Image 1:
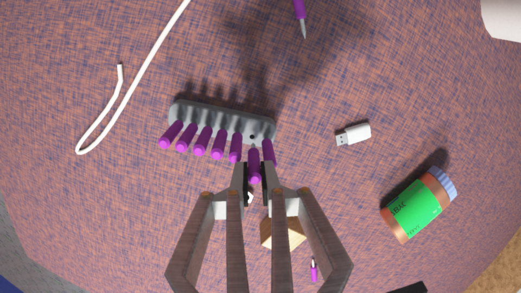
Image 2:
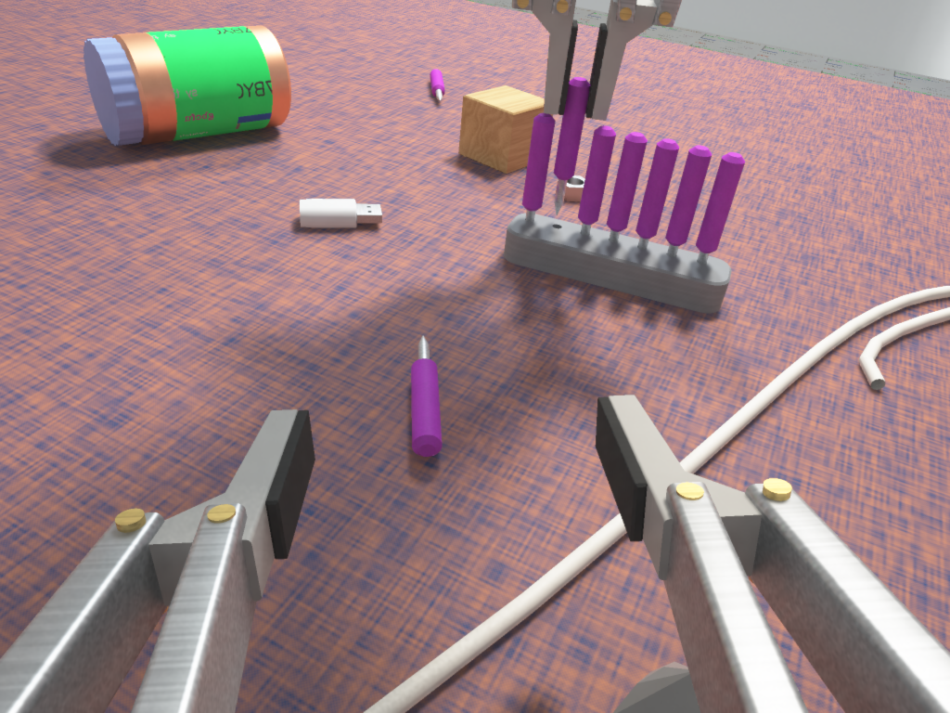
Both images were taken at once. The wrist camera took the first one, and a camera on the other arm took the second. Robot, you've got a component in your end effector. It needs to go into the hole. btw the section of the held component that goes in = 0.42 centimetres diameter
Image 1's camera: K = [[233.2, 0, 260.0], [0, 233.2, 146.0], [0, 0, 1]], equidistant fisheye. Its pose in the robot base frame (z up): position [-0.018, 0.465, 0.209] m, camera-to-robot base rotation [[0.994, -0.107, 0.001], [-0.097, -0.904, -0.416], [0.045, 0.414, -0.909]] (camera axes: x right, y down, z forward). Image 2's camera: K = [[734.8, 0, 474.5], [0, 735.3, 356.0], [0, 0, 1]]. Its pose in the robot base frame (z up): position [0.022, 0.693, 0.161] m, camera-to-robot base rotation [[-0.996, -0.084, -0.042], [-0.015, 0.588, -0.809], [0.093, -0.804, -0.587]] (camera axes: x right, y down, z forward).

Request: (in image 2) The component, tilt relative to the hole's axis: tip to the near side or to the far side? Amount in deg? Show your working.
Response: Tip at (556,215)
50 mm back along its center line: (575,105)
If it were straight, that would be at (575,105)
The difference has a component of 0.0 px to the far side
At about 0.71 px/mm, that's 0.0 / 0.71 = 0.0 mm
Its back end leans asin(0.0 / 50) = 0° that way
Answer: 0°
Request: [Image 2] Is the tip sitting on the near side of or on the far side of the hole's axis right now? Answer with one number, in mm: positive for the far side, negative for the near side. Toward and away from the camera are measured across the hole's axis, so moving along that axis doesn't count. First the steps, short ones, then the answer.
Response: Image 2: tip at (556,215), hole at (557,226)
Image 1: tip at (253,142), hole at (252,136)
Let g be the gap along the axis, d the offset away from image 2's camera, and s the offset to the right in image 2
s ≈ -1.1 mm
In image 2 it looks 5.0 mm out along the axis: 0.91 g + 0.43 d = 5.0
In image 1 it looks 5.4 mm out along the axis: 0.38 g + 0.92 d - 0.06 s = 5.4
Solving: g = 3.4 mm, d = 4.4 mm
Answer: 4.4
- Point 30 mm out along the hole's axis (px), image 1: (252,151)
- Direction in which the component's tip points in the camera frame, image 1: [-0.05, -0.41, 0.91]
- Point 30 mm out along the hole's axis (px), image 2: (568,163)
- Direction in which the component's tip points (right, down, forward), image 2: [-0.09, 0.80, 0.59]
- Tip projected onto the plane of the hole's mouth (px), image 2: (555,222)
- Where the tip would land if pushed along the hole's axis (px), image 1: (253,141)
